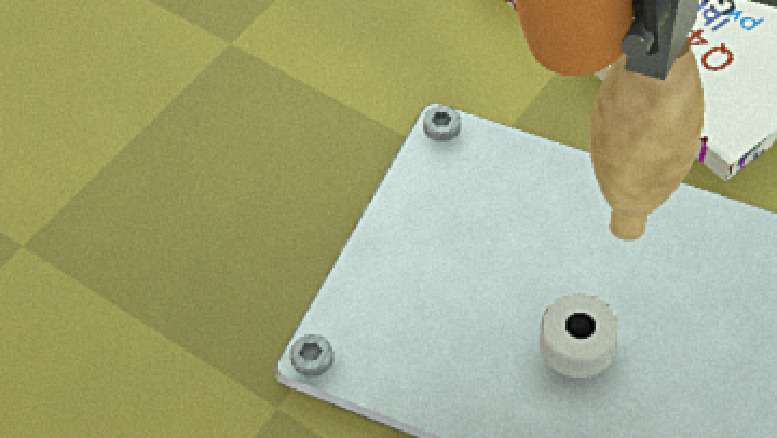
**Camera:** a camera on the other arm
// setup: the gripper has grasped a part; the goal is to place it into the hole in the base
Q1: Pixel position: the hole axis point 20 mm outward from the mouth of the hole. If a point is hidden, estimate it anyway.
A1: (592, 252)

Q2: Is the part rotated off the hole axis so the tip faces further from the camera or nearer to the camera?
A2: nearer

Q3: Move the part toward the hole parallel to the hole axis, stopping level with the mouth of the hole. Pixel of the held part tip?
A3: (600, 356)

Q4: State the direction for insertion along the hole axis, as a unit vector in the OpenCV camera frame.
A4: [0.01, 0.47, 0.88]

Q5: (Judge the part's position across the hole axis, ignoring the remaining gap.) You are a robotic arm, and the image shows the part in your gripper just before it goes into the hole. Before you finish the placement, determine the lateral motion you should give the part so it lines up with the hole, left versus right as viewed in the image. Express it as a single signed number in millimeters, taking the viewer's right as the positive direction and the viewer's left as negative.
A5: -4 mm

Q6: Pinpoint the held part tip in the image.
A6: (626, 228)

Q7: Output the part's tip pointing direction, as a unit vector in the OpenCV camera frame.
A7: [-0.02, 0.62, 0.79]

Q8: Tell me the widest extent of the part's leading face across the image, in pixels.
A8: 36 px

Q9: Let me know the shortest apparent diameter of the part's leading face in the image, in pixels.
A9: 25 px

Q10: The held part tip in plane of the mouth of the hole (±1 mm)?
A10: no

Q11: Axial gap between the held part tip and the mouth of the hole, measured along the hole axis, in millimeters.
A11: 33 mm

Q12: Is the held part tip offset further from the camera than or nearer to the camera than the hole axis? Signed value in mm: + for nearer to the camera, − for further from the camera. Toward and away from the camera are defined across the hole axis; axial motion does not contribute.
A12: 5

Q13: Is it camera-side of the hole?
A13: Yes.

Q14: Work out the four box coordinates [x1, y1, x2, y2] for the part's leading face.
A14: [608, 215, 645, 241]

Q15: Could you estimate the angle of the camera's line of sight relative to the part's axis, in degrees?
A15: 46.1°

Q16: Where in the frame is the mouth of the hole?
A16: (580, 325)
